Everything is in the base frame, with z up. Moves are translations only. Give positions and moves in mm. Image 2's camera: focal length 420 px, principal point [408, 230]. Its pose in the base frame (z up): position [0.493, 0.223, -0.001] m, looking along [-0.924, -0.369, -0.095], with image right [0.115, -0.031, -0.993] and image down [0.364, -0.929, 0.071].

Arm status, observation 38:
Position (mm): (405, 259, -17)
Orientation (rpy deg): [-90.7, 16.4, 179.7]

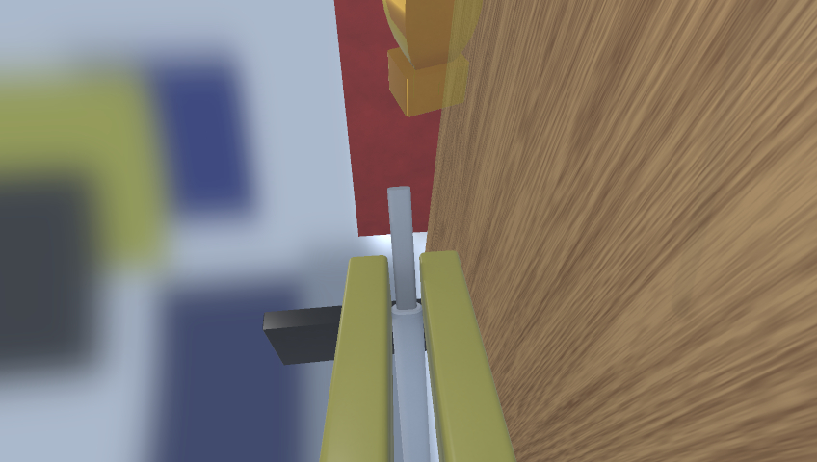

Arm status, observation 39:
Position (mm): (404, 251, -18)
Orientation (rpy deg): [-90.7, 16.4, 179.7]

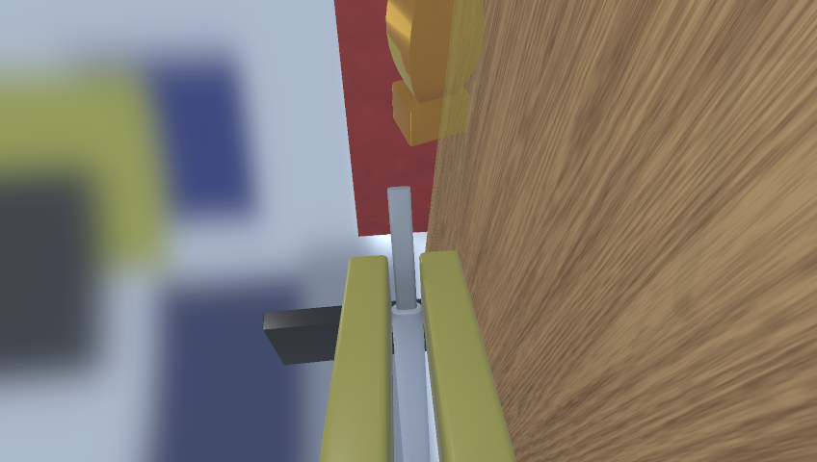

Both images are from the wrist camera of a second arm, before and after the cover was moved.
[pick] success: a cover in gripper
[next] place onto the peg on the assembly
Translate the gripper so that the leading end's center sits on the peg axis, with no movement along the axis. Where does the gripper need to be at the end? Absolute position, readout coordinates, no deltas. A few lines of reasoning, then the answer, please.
Now at (404, 251, -18)
Move by (0, 0, 10)
x: 404 + 0 = 404
y: 251 + 0 = 251
z: -18 + 10 = -8
Final answer: (404, 251, -8)
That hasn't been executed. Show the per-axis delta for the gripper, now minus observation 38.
(-1, -8, -1)
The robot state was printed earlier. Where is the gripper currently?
(404, 251, -18)
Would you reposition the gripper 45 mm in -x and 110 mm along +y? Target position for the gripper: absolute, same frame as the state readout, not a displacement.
(359, 361, -18)
